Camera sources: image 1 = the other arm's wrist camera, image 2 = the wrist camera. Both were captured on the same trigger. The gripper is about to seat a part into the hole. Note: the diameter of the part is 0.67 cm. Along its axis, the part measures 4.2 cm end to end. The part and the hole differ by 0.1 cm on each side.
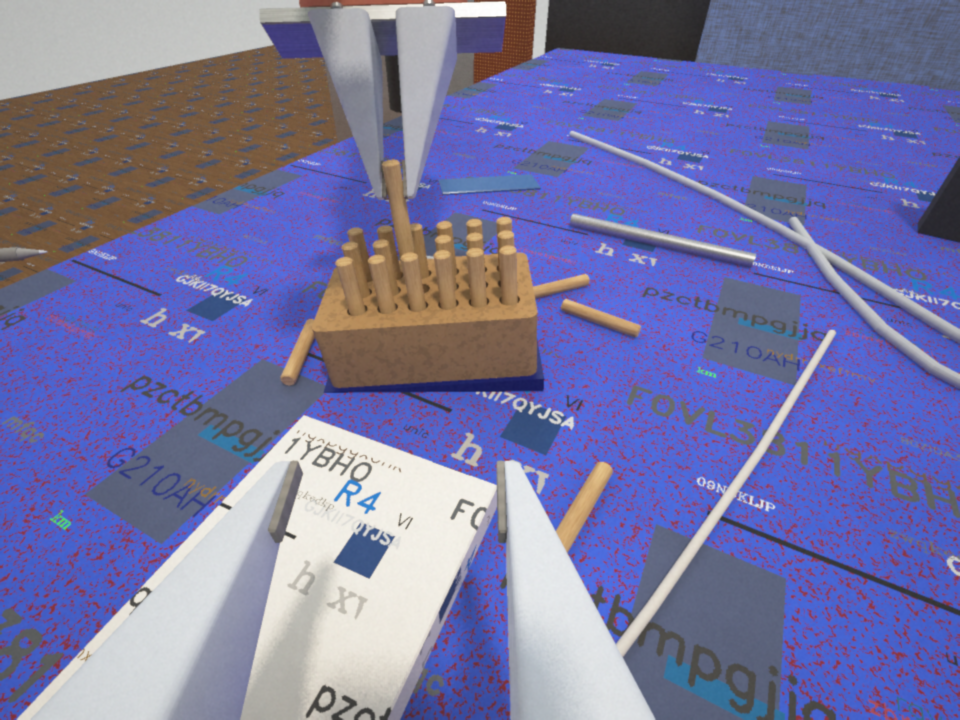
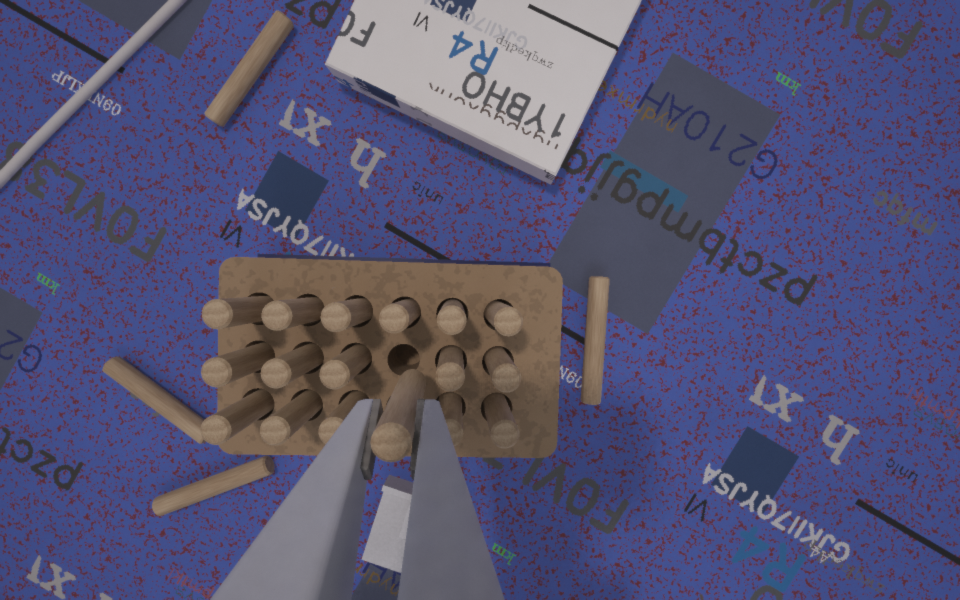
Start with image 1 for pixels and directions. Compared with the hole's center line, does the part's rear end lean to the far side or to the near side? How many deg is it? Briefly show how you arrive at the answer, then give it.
Tip at (408,262)
30 mm back along its center line: (396,193)
If it were straight, that would be at (396,194)
The difference has a component of 1.2 px to the far side
At about 0.99 px/mm, that's 1.2 / 0.99 = 1.2 mm
Its rear end leans asin(1.2 / 30) = 2° that way, so its tip points to the near side
Answer: Far side, 2 degrees
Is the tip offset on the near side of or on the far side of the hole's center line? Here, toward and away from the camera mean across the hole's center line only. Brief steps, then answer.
Tip at (408,262), hole at (420,289)
Gap along the axis ≈ 11.6 mm
Pushed straight in, it lands at (412,285)
Its miss has a component of 5.0 px to the far side
Scale that way ≈ 1.2 px/mm
Offset = 5.0 / 1.2 = 4.2 mm
Answer: Far side
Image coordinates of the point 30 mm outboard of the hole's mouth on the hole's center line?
(409,225)
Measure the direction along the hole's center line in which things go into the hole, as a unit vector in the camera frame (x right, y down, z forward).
[0.07, 0.75, 0.65]
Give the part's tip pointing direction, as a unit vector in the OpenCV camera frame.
[0.07, 0.78, 0.62]
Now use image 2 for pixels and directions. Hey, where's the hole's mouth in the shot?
(403,359)
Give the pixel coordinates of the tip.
(412,381)
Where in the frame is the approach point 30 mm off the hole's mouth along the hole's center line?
(388,382)
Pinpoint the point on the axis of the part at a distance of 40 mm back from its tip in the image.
(392,438)
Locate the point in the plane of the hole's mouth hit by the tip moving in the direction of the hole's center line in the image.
(416,373)
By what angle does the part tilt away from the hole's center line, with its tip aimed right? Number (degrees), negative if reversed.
0
